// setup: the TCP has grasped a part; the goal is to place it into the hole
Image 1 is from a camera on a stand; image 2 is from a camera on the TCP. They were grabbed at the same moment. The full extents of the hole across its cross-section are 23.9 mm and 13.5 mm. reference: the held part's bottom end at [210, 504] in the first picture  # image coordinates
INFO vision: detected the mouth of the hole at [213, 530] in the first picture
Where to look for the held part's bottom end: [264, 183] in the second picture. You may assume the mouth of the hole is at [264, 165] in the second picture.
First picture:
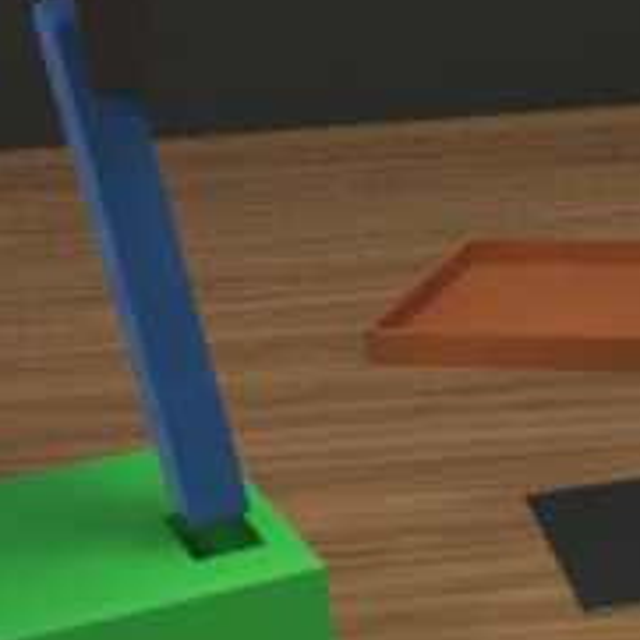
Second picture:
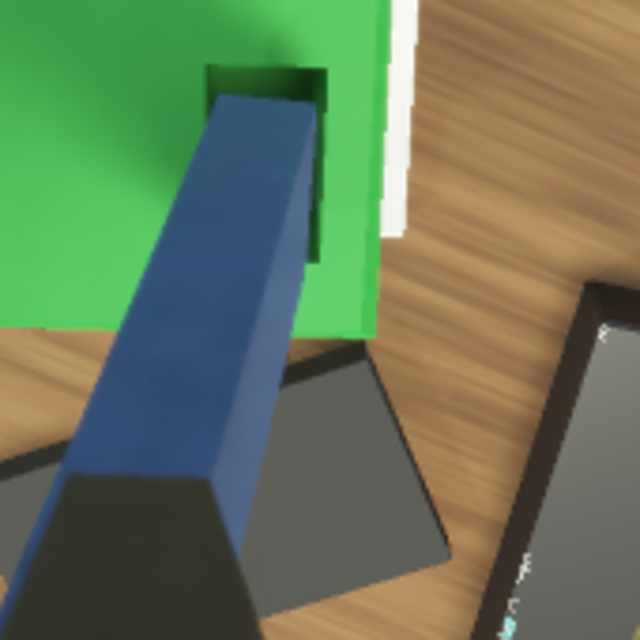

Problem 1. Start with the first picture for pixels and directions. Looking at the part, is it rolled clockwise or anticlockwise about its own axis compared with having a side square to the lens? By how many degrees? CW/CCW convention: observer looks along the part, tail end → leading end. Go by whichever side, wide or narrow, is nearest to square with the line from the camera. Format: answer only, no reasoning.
anticlockwise, 8°

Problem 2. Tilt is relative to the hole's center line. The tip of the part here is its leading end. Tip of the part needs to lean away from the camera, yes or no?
No

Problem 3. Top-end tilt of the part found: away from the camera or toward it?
The top end is tilted 2° toward the camera.
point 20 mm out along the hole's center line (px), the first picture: [200, 426]
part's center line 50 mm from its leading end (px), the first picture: [138, 246]
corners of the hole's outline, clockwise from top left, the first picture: [160, 516], [231, 500], [268, 544], [194, 561]
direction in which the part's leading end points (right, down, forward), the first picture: [0.19, 0.92, 0.34]
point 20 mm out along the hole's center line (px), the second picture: [264, 245]
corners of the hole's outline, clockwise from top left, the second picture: [205, 64], [328, 67], [320, 263], [202, 259]
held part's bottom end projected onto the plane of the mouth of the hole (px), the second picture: [264, 165]
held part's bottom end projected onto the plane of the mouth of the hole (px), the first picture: [213, 530]
